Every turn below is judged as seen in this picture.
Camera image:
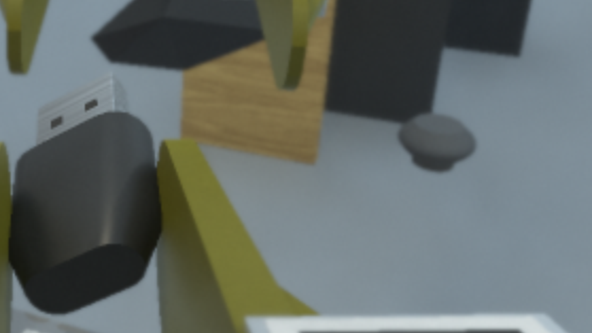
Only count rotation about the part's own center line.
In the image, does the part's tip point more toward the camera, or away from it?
away

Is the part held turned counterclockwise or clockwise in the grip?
counterclockwise

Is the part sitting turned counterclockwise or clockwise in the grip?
counterclockwise
